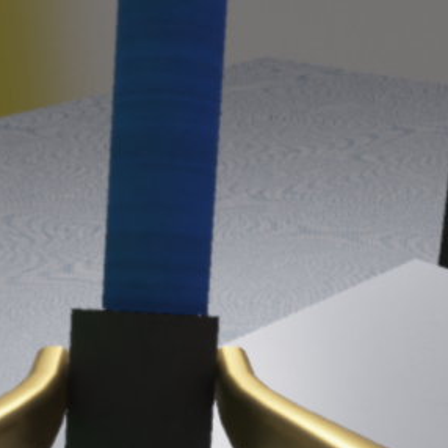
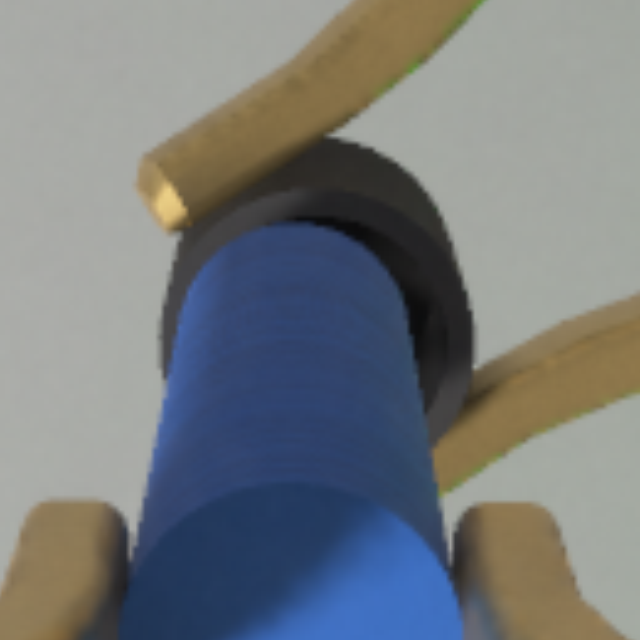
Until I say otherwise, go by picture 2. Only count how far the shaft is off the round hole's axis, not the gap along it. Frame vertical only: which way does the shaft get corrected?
Toward the bottom
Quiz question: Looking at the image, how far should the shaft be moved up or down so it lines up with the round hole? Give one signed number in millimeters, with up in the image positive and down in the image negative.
-1 mm
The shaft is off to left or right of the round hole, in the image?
Left
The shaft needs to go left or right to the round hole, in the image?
Right
